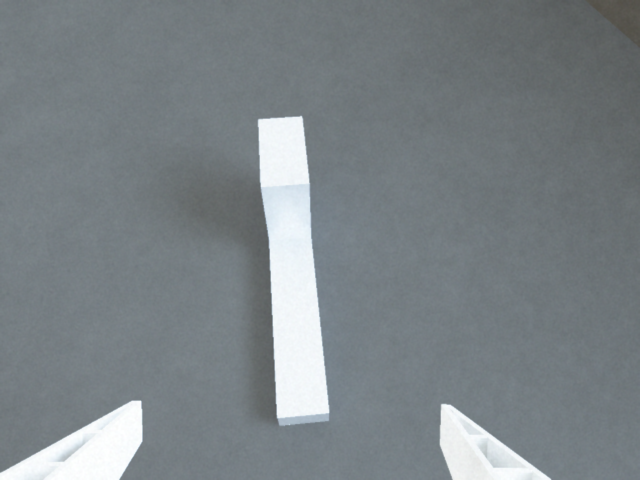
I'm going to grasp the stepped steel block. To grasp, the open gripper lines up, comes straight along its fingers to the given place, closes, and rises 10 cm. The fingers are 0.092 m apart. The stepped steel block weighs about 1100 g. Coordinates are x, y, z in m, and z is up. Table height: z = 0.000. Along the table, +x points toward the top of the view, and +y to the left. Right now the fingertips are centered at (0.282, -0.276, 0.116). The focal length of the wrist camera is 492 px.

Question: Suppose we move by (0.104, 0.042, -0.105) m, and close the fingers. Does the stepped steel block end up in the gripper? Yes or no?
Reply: No

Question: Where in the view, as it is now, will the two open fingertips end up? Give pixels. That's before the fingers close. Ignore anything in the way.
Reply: (160, 286) and (312, 288)
